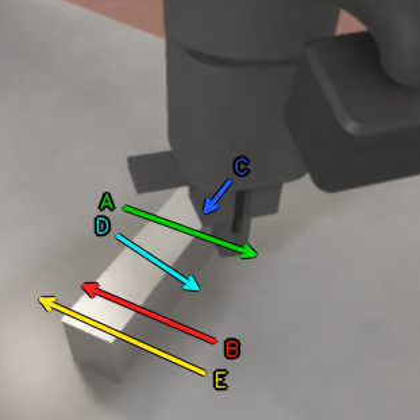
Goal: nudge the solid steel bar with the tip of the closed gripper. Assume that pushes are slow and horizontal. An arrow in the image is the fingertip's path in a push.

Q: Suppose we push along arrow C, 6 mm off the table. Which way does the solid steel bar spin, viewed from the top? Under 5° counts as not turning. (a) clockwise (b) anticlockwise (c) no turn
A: c
